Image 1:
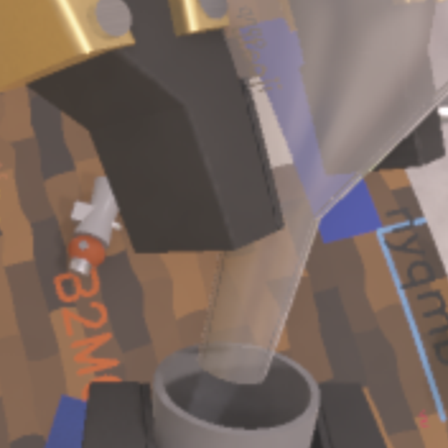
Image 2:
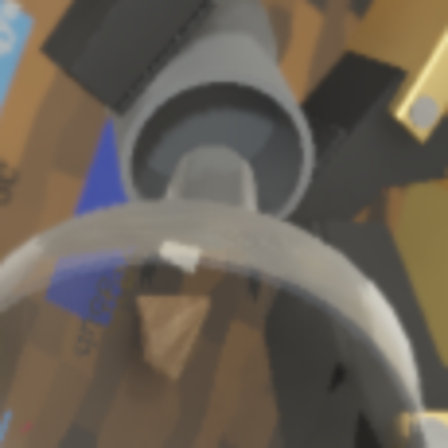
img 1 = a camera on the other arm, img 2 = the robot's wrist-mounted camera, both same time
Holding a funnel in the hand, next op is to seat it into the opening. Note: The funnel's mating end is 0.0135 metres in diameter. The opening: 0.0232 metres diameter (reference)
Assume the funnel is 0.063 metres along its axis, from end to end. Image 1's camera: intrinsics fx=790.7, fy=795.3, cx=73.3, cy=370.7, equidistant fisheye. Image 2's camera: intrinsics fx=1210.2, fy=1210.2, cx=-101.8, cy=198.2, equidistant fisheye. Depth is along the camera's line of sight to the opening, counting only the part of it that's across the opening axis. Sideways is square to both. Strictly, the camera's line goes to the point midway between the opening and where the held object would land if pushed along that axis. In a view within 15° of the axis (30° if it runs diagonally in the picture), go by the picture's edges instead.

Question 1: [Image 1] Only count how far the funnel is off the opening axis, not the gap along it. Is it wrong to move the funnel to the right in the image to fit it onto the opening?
No
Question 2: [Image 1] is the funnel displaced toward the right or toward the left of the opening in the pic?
toward the left
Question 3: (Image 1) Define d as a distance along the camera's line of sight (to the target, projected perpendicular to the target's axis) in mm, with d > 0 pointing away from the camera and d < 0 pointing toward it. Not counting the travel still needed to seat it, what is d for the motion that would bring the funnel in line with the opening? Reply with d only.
-1.7
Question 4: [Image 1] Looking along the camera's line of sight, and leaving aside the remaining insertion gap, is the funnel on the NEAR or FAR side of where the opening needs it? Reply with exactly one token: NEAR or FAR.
FAR
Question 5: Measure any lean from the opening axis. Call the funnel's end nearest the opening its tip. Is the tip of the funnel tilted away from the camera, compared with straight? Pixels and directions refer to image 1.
No
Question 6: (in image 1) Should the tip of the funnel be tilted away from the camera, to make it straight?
Yes
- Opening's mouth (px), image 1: [237, 384]
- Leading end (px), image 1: [231, 367]
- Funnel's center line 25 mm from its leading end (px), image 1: [273, 211]
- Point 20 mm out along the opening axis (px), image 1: [253, 264]
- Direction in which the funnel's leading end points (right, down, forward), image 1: [-0.17, 0.89, 0.43]
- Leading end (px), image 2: [213, 183]
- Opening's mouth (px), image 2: [217, 163]
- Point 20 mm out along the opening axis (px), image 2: [241, 238]
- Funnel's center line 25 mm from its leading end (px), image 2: [201, 275]
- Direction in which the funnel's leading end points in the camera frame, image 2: [0.28, -0.42, 0.86]
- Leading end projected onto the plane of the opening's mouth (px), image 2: [211, 177]
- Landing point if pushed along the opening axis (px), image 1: [230, 377]
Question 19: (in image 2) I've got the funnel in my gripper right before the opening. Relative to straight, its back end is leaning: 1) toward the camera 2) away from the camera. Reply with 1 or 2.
1
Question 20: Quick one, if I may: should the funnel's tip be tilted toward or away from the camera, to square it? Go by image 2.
Toward
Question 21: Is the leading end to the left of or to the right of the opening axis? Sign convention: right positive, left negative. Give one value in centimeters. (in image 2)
-0.14
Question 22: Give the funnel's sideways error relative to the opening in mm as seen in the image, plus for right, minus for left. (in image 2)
-1.4 mm
